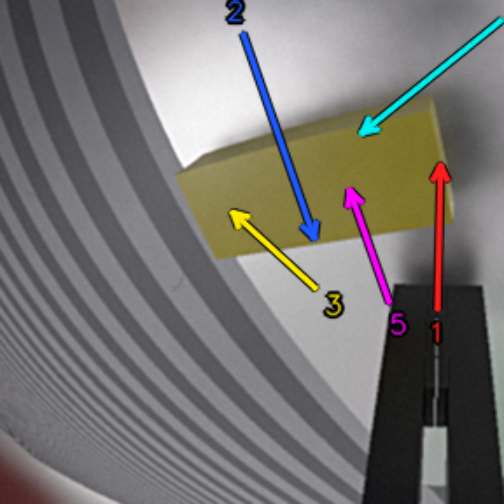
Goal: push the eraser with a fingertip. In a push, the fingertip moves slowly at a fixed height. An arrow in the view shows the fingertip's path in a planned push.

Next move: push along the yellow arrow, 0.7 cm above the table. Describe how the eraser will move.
It slides, and turns clockwise by about 30° (seen from above).
